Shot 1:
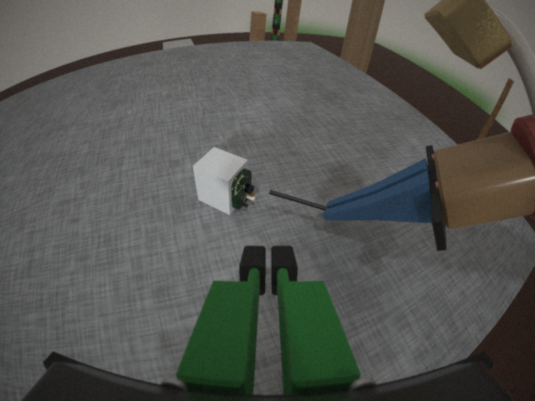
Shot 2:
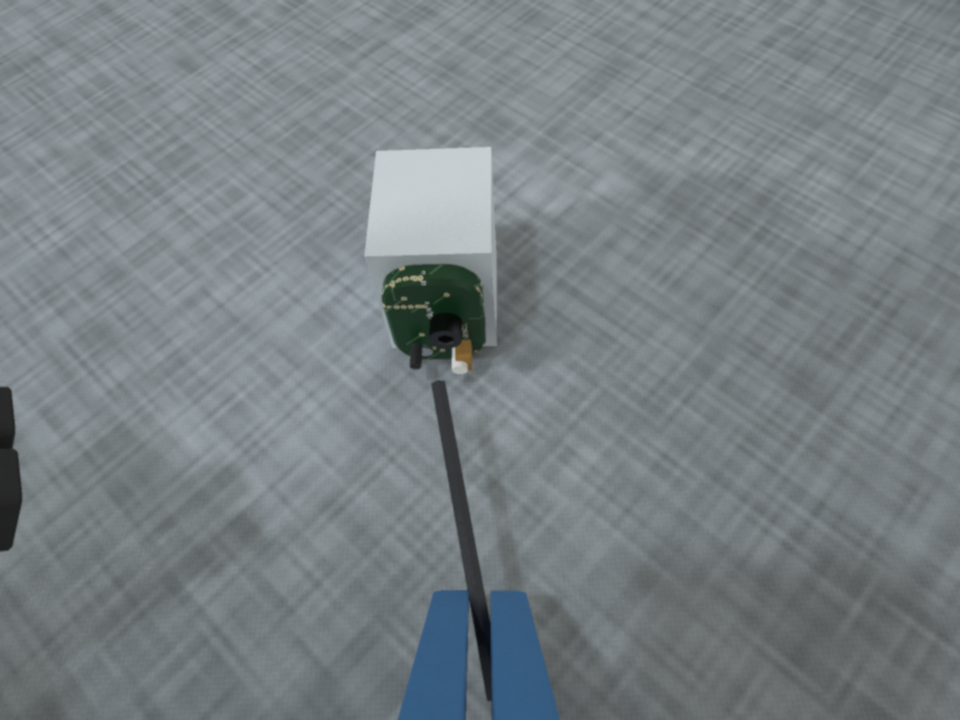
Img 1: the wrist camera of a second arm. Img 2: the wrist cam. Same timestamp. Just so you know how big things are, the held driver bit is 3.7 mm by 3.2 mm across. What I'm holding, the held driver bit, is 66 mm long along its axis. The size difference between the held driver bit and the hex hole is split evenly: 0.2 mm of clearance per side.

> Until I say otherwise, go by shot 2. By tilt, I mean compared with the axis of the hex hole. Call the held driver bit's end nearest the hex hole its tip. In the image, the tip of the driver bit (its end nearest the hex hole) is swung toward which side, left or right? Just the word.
left
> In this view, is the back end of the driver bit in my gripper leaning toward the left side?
No
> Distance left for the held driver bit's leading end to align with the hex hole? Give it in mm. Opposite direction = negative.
-1
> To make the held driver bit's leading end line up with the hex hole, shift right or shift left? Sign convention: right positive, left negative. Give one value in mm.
1
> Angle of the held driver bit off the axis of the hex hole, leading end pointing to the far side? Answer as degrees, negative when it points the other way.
-1.3
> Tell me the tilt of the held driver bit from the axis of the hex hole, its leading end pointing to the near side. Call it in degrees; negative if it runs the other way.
1.3
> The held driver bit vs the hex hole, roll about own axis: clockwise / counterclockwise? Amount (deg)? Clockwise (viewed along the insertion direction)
Unclear from this view: probably between 13.0 deg clockwise and 16.0 deg counterclockwise. A closer look or another angle would help.
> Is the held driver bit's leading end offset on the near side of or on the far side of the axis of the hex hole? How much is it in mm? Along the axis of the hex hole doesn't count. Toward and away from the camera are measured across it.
7 mm to the near side
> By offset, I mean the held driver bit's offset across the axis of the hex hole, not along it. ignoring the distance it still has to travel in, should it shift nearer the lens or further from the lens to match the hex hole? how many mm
further from the lens, 7 mm
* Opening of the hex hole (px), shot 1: (252, 190)
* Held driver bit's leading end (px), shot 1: (269, 191)
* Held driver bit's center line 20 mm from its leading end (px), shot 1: (293, 199)
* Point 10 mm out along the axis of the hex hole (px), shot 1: (262, 194)
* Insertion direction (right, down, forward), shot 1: [-0.89, -0.39, 0.24]
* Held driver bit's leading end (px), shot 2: (438, 383)
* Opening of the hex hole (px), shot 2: (445, 340)
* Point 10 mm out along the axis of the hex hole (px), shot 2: (444, 375)
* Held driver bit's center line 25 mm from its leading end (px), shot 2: (457, 487)
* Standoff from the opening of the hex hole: 16 mm
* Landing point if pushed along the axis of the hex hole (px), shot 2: (440, 324)
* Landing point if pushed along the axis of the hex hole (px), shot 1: (252, 184)
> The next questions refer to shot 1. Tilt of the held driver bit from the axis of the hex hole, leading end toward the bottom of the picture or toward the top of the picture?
Down
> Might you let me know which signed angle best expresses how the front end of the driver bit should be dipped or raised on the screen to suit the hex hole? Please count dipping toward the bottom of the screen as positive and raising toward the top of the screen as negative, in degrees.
-6.6°
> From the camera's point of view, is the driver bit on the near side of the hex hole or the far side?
The near side.
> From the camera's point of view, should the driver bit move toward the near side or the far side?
Toward the far side.
